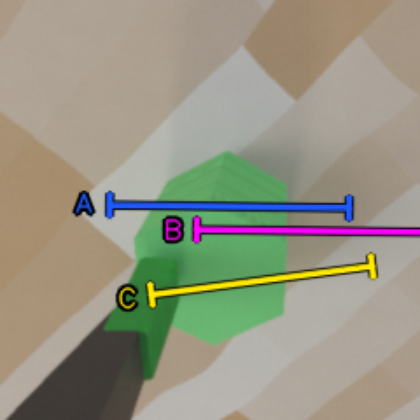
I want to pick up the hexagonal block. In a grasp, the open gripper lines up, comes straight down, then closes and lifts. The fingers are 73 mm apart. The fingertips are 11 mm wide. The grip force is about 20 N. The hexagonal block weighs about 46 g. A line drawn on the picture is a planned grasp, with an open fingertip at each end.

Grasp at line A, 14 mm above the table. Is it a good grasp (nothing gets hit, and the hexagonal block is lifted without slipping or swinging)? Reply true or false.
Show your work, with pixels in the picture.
Open fingertips: (109, 204) and (349, 208)
Way in: clear.
The fingers overlap it by 24 mm from their tips.
Width at the pads: 39 mm
Once gripped, the pads press on it head-on.
Weight: about 46 g
Center of mass: (220, 241), 10 mm horizontally from the middle of where it's gripped
The pads can hold that.
Answer: true
